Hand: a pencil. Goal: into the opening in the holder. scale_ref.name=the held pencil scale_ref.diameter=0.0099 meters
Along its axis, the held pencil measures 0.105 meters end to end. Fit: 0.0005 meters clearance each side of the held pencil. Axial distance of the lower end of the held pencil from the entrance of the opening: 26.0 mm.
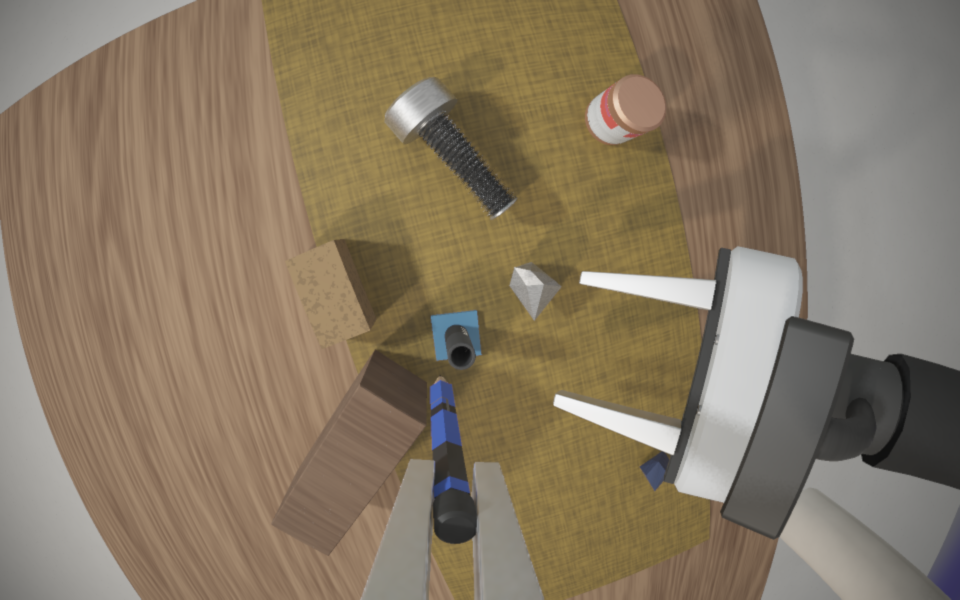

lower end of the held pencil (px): (440, 376)
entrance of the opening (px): (461, 356)
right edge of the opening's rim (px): (472, 354)
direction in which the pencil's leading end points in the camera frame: [-0.11, -0.16, 0.98]
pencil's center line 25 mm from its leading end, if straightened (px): (442, 397)
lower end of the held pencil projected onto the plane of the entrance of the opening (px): (438, 358)
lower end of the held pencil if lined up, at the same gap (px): (466, 373)

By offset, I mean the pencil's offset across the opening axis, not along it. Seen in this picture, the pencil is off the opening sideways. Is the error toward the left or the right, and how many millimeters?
Toward the left, 11.4 mm

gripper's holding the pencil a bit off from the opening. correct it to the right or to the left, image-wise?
to the right

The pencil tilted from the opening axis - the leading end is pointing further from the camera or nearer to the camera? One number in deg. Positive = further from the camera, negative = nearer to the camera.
0
